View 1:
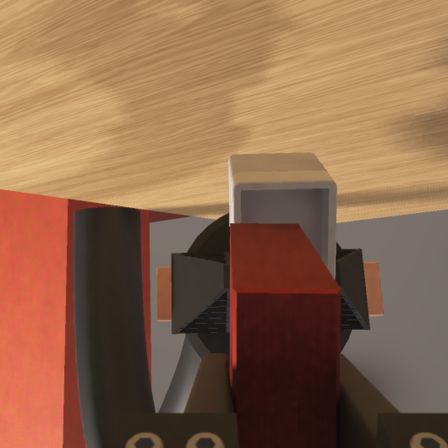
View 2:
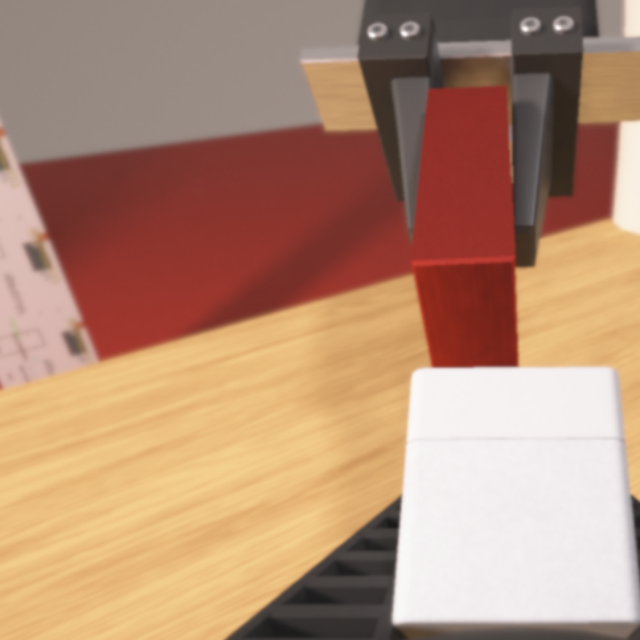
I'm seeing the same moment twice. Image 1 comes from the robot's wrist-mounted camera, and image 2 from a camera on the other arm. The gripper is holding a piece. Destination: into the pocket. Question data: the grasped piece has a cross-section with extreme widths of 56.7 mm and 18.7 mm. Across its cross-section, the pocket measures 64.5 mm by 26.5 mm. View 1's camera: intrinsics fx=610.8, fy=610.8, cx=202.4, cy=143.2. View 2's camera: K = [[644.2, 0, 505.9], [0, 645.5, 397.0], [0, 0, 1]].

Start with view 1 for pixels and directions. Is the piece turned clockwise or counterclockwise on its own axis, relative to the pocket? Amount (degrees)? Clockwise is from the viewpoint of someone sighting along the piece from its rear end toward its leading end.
clockwise, 1°
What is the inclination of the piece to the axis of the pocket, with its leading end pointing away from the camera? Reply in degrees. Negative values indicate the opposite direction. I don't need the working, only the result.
10
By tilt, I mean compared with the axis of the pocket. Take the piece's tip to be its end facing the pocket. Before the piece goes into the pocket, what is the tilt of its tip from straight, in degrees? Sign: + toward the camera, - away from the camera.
-10°
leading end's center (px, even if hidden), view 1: (263, 324)
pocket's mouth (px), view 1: (284, 288)
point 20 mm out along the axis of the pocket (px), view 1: (293, 320)
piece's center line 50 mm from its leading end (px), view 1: (279, 412)
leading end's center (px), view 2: (474, 365)
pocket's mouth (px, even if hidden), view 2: (515, 457)
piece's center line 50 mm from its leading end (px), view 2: (476, 219)
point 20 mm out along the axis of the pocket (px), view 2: (514, 369)
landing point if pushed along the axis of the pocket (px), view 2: (472, 457)
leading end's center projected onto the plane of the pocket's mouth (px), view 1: (257, 289)
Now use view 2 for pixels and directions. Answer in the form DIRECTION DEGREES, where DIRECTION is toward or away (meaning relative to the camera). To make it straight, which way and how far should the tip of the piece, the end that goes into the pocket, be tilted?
away 10
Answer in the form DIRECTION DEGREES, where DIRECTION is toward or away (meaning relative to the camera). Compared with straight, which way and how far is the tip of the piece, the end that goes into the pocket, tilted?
toward 10
